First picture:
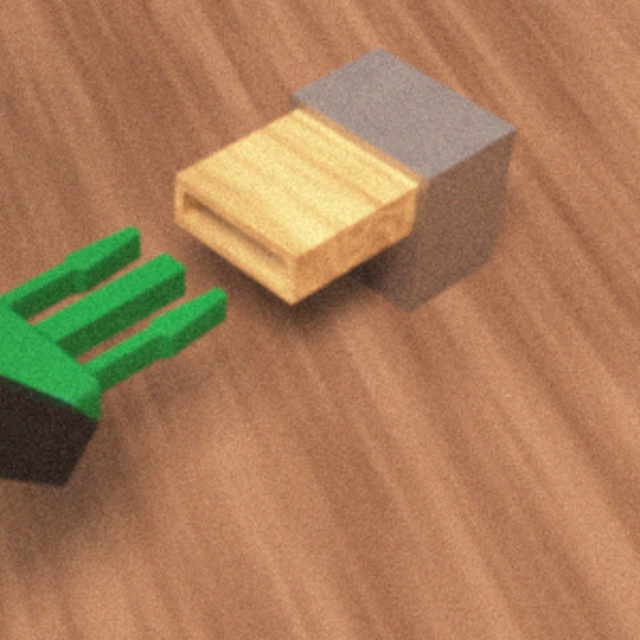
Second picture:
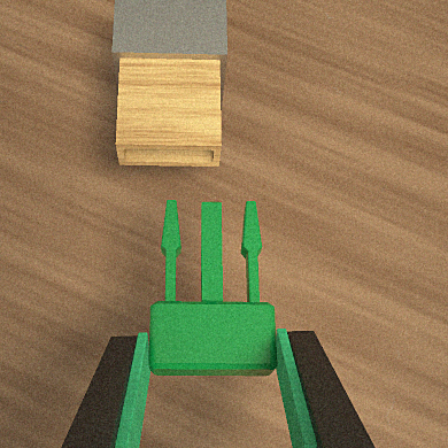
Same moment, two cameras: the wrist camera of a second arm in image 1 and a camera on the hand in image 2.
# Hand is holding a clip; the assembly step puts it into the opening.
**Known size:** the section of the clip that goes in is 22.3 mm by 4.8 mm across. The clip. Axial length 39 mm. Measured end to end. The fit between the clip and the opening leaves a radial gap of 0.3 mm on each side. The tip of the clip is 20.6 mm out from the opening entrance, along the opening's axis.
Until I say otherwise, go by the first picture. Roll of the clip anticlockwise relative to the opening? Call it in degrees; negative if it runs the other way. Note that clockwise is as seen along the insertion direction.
0
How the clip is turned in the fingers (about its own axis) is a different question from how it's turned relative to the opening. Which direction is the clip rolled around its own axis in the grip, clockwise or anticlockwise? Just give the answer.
clockwise
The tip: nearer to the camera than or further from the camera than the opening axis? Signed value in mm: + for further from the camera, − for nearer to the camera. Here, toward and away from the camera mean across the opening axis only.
-14.7
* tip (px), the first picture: (177, 272)
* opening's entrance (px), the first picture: (233, 239)
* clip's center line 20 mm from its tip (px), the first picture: (67, 334)
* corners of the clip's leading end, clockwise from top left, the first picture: (130, 224), (227, 294), (225, 321), (130, 251)
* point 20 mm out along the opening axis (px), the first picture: (134, 295)
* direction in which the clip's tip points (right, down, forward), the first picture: [0.74, -0.51, 0.44]
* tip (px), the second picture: (210, 206)
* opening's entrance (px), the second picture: (169, 155)
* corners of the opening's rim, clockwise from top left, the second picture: (123, 148), (214, 150), (212, 162), (125, 161)
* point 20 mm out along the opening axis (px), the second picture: (167, 225)
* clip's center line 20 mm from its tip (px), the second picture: (211, 287)
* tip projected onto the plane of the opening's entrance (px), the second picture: (210, 129)
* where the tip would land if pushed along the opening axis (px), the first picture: (283, 211)
